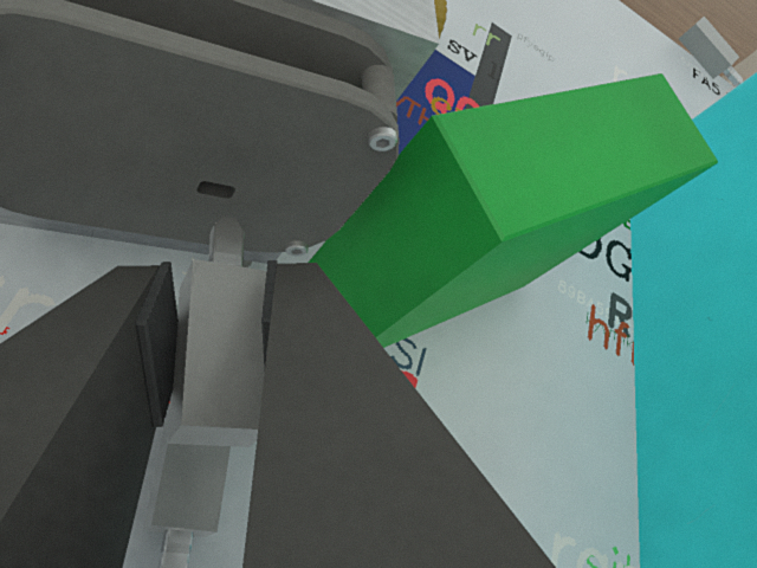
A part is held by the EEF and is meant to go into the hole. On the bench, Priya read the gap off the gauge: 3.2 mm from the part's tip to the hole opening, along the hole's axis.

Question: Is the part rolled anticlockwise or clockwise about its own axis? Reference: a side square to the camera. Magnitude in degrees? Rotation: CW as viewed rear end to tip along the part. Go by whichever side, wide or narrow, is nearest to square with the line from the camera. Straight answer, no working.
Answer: clockwise, 13.2 deg

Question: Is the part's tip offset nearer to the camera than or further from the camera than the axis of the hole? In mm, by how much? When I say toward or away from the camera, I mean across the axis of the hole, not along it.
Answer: further, 4.0 mm

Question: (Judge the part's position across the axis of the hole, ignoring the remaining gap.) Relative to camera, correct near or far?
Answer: Near

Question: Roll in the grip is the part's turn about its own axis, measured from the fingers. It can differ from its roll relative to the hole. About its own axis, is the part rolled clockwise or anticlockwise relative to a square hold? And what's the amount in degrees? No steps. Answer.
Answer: clockwise, 21.1 deg

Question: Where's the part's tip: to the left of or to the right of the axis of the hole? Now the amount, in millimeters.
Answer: right, 2.1 mm

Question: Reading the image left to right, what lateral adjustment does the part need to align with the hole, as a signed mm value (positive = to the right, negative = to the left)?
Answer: -2.1 mm

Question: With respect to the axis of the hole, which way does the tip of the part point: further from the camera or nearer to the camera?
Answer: further

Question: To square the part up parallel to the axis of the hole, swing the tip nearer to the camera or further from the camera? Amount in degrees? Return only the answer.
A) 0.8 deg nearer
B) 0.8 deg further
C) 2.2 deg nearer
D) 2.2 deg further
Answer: C
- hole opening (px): x=216, y=189
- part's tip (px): x=227, y=219
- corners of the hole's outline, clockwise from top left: x=200, y=180, x=237, y=187, x=230, y=199, x=195, y=192
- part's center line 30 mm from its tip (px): x=219, y=391
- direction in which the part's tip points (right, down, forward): [-0.07, -0.89, 0.44]
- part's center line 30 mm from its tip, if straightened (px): x=222, y=393
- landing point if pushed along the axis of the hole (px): x=228, y=203
